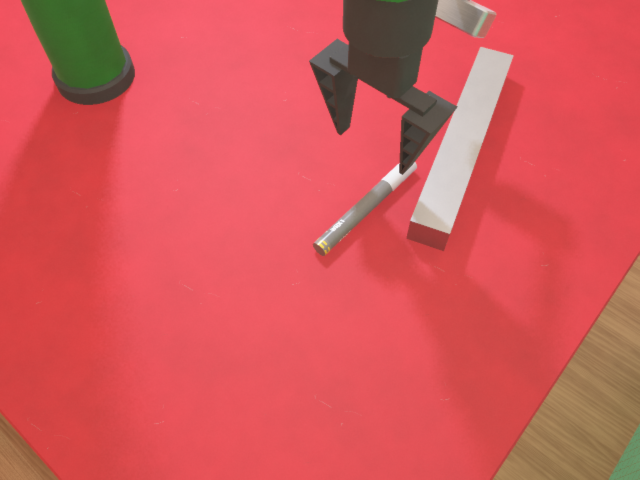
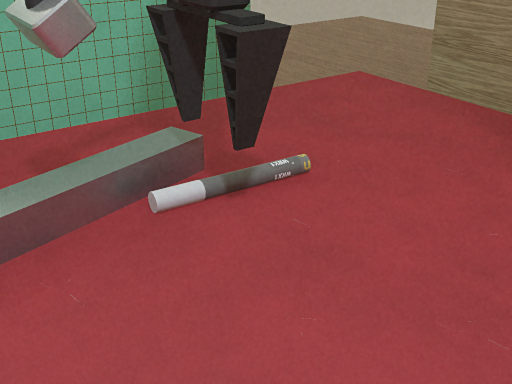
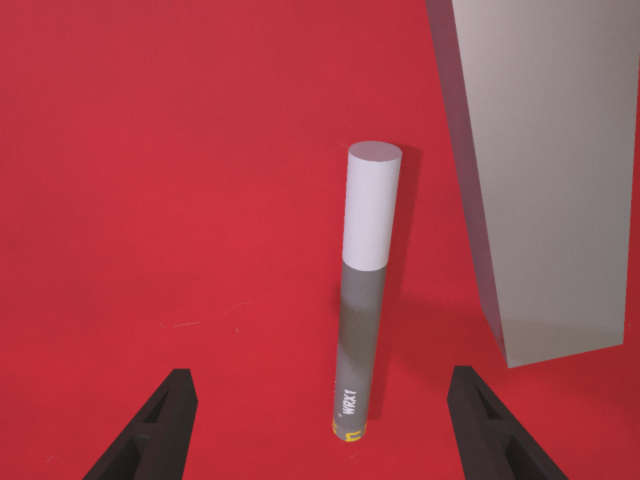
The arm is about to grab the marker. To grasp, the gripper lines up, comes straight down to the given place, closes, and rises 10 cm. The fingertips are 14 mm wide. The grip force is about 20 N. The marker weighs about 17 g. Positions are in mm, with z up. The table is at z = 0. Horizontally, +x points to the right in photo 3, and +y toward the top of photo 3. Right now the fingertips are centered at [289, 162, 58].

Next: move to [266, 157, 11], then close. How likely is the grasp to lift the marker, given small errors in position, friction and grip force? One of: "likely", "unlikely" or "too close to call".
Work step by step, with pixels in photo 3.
Open fingertips: [161, 288] and [351, 285]
Their height above the table: 11 mm
Way in: a finger hits the marker at [363, 309].
Answer: unlikely
